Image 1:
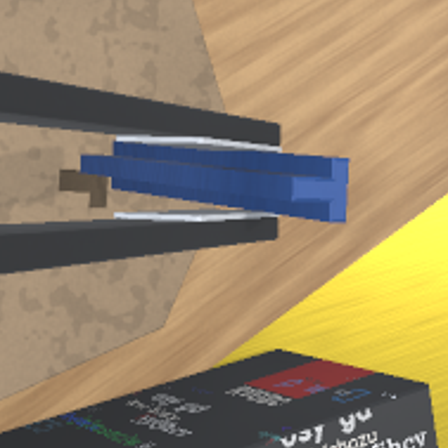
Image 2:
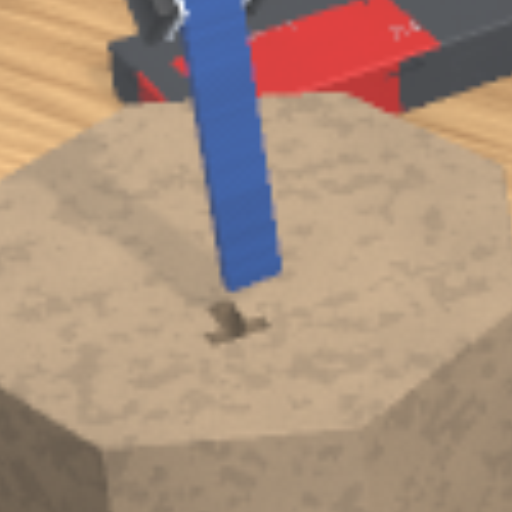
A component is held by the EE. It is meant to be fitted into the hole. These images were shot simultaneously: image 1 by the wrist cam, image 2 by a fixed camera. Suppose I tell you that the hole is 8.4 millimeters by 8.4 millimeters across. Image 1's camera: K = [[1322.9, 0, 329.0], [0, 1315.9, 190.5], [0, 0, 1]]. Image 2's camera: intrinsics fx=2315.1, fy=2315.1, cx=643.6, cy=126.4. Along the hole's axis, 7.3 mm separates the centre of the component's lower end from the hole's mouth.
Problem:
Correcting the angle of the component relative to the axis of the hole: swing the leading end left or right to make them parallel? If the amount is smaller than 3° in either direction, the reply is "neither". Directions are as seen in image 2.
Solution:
neither
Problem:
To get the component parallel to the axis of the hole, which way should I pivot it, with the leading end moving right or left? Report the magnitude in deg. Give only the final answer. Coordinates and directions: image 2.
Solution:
Left, 2°
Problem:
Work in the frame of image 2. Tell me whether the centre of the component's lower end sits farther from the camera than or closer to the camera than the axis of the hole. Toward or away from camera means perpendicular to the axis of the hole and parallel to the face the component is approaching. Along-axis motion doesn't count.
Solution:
Farther
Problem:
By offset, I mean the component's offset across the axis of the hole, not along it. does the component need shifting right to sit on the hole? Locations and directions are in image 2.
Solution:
no
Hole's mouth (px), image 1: [84, 181]
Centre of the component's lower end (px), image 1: [102, 164]
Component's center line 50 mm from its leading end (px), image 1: [261, 182]
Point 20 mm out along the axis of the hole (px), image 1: [136, 183]
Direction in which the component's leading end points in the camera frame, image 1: [-0.55, -0.07, 0.83]
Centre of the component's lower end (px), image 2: [244, 270]
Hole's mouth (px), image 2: [230, 319]
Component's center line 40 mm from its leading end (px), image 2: [205, 24]
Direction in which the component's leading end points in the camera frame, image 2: [0.02, 0.81, 0.58]
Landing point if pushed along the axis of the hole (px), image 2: [249, 311]
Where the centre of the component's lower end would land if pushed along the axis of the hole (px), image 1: [84, 163]
